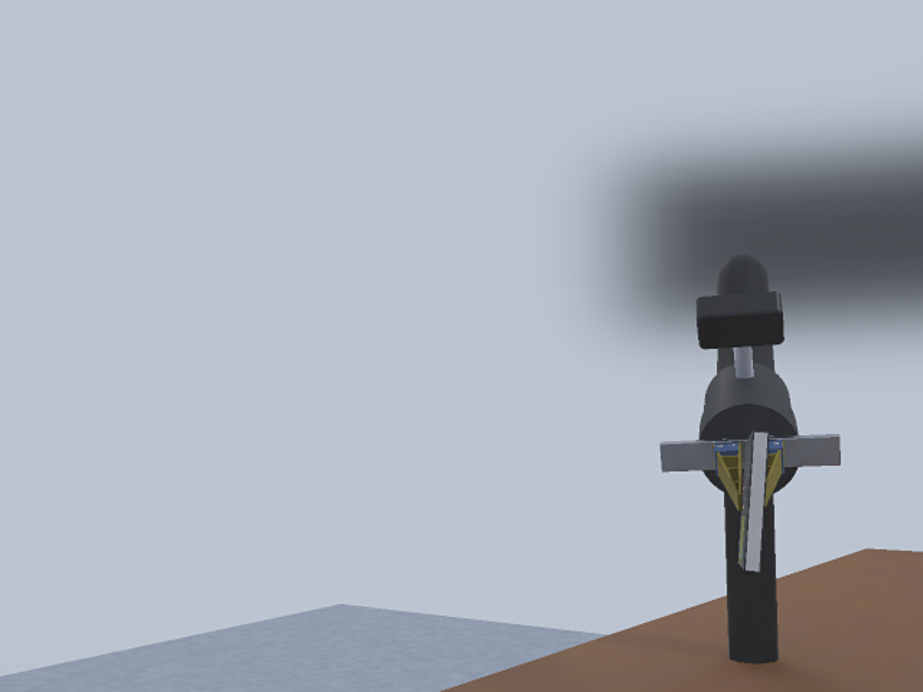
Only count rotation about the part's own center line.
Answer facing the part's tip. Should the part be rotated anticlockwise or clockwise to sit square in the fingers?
Anticlockwise

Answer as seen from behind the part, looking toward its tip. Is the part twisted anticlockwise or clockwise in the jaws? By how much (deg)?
Anticlockwise, 7°

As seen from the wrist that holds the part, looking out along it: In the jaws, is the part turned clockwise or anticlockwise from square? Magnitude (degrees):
Anticlockwise, 7°
